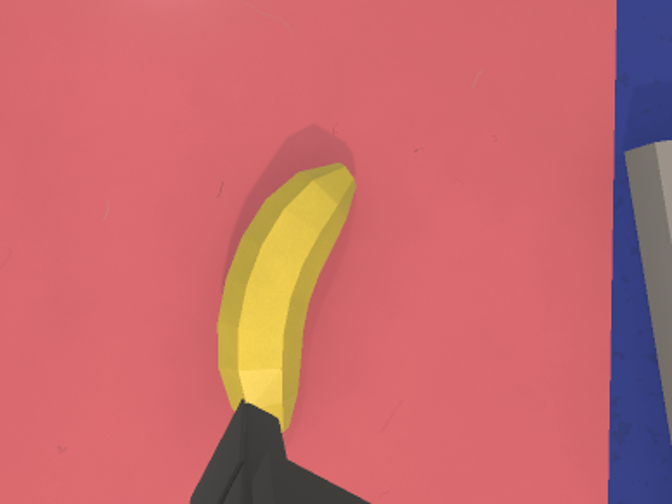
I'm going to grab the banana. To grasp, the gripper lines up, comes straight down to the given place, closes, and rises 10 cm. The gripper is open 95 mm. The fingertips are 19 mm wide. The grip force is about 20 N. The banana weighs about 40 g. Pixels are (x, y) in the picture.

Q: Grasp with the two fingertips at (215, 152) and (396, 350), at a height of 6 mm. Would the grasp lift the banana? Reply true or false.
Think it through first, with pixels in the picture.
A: Way in: clear.
The fingers overlap it by 19 mm from their tips.
Width at the pads: 33 mm
Once gripped, the pads press on it head-on.
Weight: about 40 g
Center of mass: (277, 293), 20 mm horizontally from the middle of where it's gripped
The pads can hold that.
Answer: true
